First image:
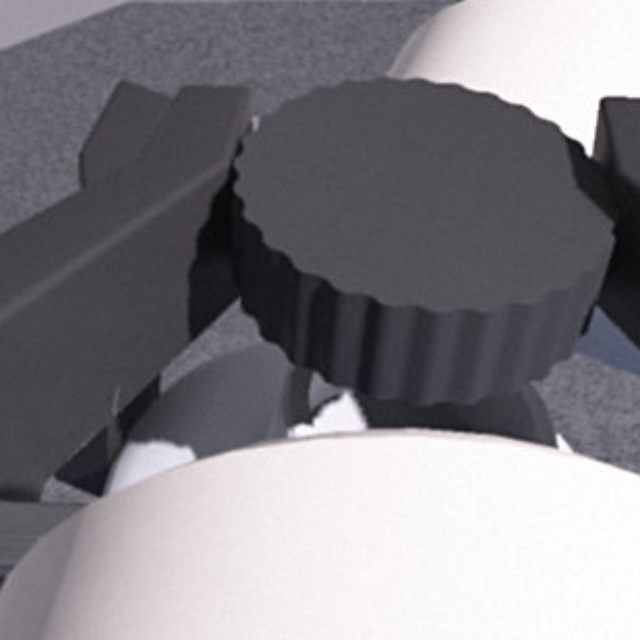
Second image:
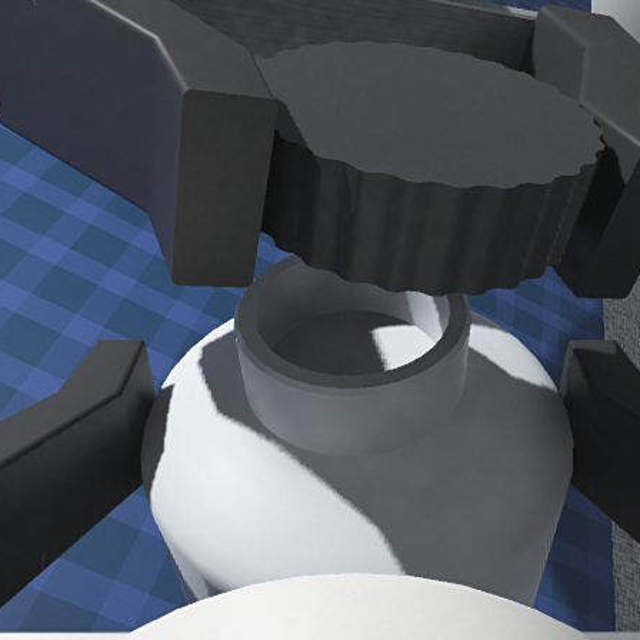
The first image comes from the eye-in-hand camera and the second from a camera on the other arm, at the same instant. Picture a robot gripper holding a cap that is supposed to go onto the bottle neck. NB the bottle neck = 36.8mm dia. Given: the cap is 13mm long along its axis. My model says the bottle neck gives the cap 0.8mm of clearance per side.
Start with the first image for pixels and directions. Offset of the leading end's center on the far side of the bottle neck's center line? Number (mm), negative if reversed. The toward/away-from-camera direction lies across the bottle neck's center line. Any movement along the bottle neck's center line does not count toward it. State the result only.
2
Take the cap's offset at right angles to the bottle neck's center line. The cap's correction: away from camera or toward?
Toward the camera.
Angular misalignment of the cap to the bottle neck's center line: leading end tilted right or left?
right
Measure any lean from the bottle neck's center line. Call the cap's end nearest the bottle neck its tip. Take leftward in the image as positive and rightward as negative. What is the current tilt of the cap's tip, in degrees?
-8°
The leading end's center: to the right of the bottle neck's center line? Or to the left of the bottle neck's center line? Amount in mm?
left, 8 mm
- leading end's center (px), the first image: (413, 264)
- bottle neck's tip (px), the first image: (424, 411)
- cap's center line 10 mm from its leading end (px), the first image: (424, 198)
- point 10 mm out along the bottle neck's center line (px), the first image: (446, 357)
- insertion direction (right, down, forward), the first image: [-0.26, 0.81, 0.53]
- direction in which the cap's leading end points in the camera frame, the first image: [-0.11, 0.83, 0.54]
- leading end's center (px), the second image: (406, 199)
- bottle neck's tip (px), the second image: (352, 307)
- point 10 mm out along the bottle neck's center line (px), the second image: (350, 253)
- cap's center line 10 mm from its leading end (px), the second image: (419, 126)
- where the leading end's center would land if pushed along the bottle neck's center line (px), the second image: (403, 315)
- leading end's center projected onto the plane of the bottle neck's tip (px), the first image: (373, 376)
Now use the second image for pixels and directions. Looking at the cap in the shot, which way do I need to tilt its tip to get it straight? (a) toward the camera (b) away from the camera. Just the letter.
b
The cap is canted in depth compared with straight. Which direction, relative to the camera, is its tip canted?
Toward the camera
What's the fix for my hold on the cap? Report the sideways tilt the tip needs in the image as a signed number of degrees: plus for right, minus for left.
8°
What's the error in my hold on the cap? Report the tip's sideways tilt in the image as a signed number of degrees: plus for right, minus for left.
-8°
